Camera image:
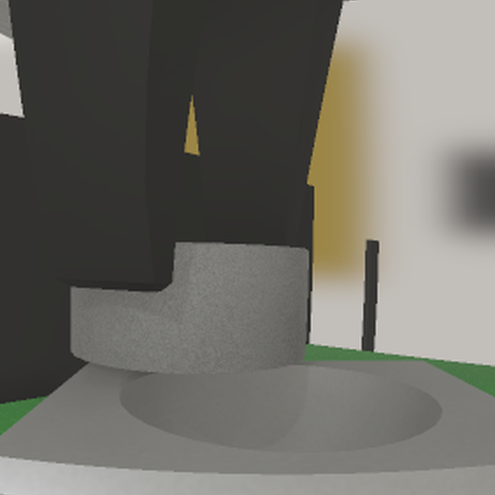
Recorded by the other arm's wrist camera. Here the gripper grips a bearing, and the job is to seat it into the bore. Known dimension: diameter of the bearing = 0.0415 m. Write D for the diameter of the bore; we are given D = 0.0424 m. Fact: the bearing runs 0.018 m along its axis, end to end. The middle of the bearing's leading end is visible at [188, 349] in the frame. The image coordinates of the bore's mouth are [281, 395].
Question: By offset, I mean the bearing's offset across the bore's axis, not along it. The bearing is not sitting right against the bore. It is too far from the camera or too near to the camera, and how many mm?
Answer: Too far from the camera, by 24.8 mm.

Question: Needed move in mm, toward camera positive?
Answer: 24.8 mm
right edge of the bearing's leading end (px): [303, 352]
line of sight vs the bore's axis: 75 degrees
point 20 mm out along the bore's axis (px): [287, 242]
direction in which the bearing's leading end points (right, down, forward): [-0.02, 1.00, 0.05]
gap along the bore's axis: 1.3 mm
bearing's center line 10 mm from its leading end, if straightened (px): [189, 293]
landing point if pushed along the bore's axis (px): [187, 356]
